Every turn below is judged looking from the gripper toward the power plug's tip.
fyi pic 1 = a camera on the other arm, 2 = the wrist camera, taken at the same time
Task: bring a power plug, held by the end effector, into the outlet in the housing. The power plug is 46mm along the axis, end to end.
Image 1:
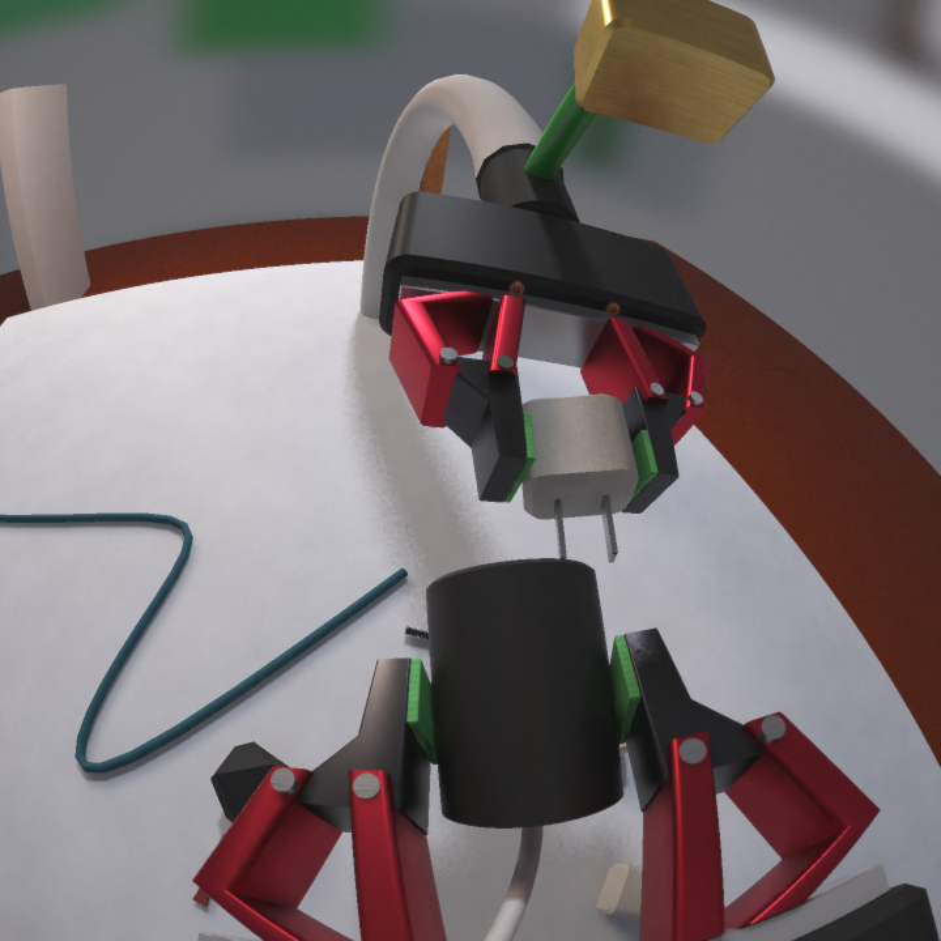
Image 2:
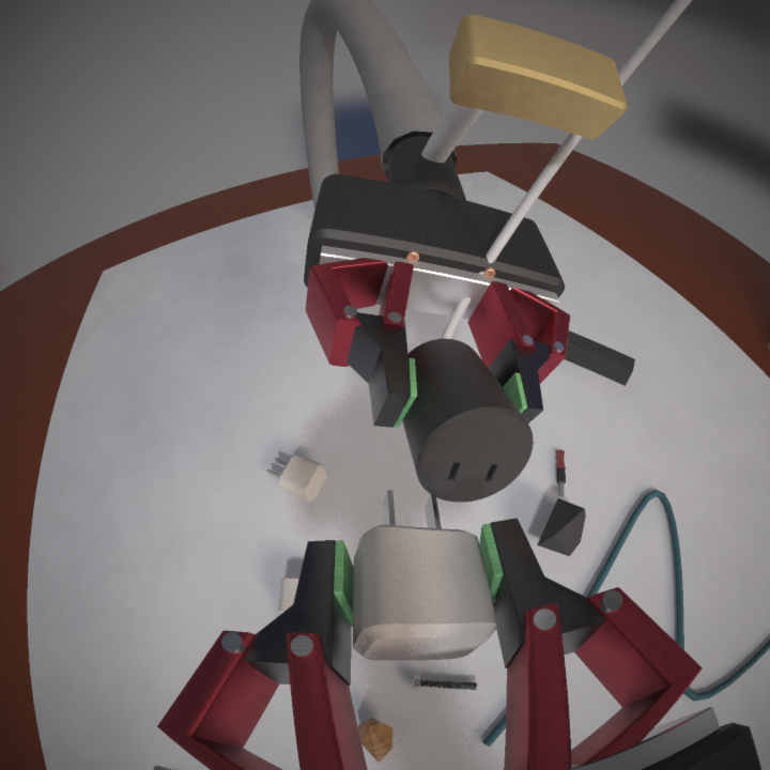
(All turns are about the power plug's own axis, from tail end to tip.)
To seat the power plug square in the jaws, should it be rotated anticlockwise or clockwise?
anticlockwise

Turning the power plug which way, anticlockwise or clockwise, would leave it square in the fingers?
anticlockwise

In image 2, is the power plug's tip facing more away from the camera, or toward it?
away
